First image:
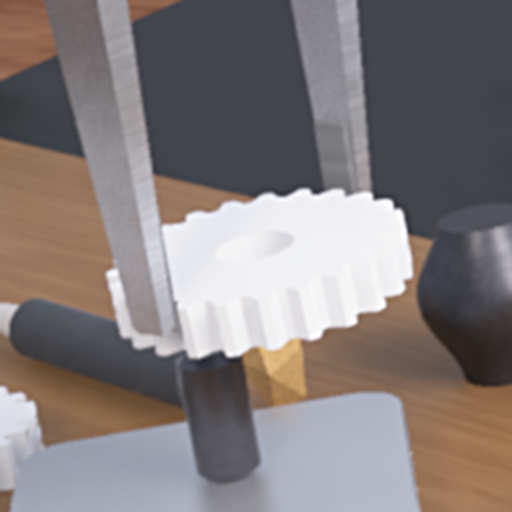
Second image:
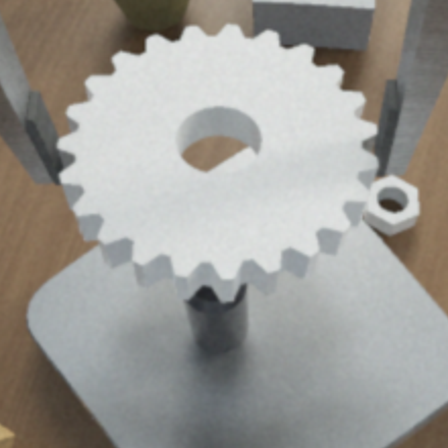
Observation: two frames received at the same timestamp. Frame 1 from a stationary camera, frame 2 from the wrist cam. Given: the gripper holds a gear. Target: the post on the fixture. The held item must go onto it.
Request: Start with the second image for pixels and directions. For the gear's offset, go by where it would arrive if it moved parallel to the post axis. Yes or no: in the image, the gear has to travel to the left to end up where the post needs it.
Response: Yes

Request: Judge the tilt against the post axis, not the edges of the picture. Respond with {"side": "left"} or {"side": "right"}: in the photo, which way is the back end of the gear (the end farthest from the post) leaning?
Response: {"side": "right"}

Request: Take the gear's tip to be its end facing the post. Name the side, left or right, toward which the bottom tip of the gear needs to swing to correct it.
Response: right

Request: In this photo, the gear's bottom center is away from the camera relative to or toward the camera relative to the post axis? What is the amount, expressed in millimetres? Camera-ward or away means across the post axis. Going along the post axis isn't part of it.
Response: away, 18.5 mm

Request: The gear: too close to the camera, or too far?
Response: Too far
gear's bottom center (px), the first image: [265, 294]
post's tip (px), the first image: [207, 349]
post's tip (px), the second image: [213, 280]
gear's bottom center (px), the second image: [218, 167]
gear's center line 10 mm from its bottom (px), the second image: [218, 140]
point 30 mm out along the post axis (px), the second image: [204, 208]
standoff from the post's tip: 13.3 mm
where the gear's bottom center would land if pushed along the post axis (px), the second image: [221, 200]
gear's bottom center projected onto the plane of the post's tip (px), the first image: [277, 357]
